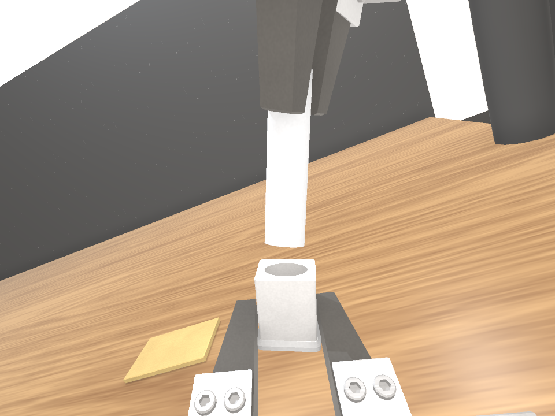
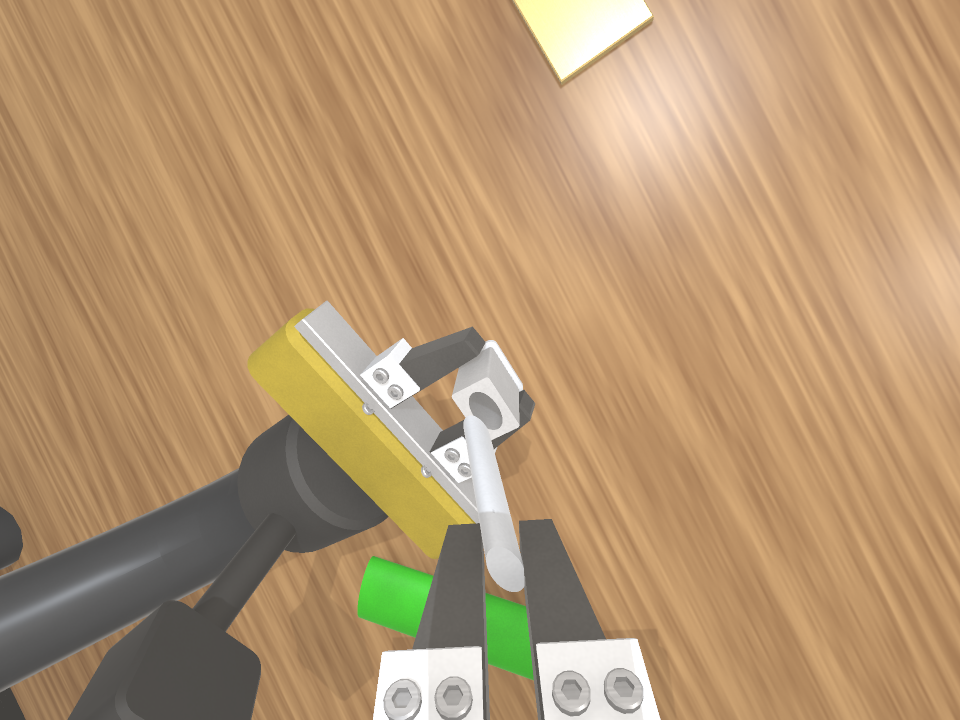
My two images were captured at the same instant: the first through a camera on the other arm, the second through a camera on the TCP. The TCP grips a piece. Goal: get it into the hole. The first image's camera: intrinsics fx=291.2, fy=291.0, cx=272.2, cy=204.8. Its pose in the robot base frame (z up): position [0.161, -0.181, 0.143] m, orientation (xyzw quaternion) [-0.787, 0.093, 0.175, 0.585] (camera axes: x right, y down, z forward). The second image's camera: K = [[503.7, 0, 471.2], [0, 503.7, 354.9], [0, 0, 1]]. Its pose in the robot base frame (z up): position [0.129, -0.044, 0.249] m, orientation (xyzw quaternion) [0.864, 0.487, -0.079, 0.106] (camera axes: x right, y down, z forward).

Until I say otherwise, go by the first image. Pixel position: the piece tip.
(284, 243)
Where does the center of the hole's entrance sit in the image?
(285, 269)
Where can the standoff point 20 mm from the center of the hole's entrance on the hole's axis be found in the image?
(282, 215)
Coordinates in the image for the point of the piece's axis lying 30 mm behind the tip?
(287, 150)
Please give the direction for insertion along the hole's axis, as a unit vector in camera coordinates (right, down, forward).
[0.06, 0.94, 0.32]
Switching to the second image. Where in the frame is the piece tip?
(477, 433)
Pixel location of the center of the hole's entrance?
(485, 411)
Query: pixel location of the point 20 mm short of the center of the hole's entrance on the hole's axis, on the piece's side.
(481, 446)
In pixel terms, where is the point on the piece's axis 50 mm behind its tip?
(503, 557)
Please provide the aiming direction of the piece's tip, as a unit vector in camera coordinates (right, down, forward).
[-0.10, -0.37, 0.92]
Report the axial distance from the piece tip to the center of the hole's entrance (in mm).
11.0 mm
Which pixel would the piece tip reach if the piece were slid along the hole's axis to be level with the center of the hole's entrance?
(479, 414)
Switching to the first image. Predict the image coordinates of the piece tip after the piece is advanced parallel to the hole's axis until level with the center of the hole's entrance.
(285, 273)
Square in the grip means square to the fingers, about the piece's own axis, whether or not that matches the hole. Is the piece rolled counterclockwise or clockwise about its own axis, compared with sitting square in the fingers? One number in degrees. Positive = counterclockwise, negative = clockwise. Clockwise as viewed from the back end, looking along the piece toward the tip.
+21
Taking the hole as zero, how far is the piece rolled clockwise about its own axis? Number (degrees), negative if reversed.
+6
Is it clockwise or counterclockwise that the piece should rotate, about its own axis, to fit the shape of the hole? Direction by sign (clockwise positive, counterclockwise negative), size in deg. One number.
-6
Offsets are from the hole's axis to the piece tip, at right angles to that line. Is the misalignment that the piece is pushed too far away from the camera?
No
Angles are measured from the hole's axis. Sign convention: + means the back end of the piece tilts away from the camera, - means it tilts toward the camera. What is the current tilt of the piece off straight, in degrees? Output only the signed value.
+9
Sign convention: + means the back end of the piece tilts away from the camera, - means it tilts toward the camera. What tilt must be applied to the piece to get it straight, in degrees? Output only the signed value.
-9
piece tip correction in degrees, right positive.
5
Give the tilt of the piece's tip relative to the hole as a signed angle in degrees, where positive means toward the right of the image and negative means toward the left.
-5°
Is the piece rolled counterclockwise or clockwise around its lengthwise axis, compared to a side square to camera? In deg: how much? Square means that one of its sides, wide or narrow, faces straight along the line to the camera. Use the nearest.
clockwise, 9 deg
